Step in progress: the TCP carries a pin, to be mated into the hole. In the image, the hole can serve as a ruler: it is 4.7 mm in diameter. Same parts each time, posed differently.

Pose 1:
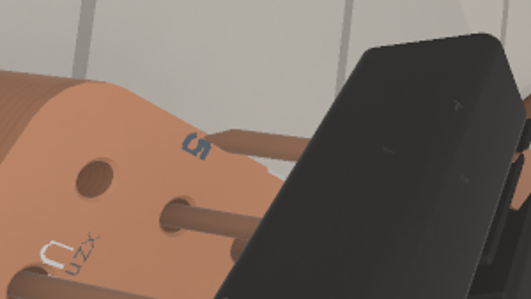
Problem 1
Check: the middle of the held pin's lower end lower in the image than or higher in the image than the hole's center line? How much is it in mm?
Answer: higher, 7.2 mm
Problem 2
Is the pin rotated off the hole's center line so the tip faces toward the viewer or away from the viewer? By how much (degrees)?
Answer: 0.0°

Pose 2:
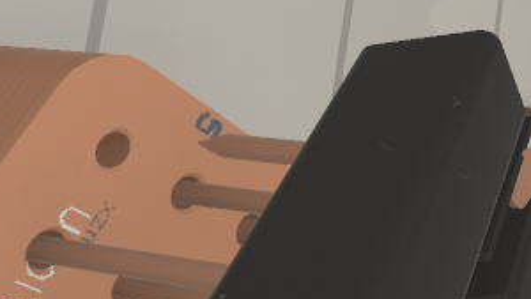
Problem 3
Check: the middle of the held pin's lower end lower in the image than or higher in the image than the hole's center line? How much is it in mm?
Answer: higher, 2.1 mm
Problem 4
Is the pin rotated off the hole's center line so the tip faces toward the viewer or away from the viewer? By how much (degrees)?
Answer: 0.0°

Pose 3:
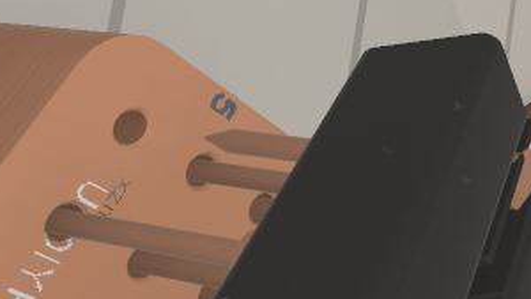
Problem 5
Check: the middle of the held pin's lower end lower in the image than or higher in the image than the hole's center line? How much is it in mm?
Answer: 0.0 mm
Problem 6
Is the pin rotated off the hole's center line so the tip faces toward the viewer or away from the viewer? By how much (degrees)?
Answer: 0.0°

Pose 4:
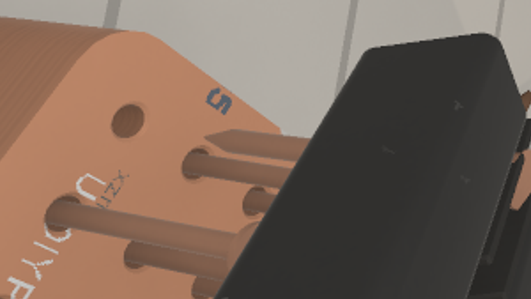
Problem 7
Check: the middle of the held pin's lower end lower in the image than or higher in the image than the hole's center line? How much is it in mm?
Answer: lower, 0.6 mm
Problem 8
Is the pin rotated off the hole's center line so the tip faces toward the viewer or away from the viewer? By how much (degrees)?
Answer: away, 1.0°
